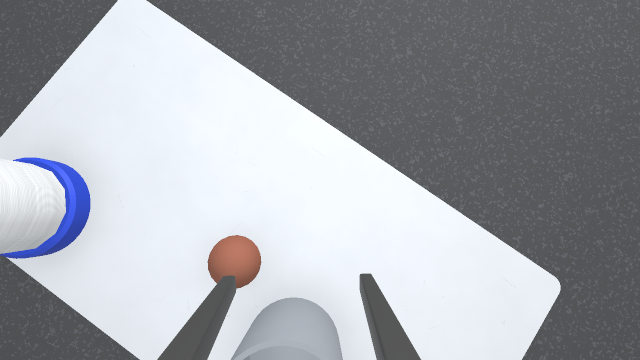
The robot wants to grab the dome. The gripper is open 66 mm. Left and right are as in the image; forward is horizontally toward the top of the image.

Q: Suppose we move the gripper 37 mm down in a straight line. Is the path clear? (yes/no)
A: yes
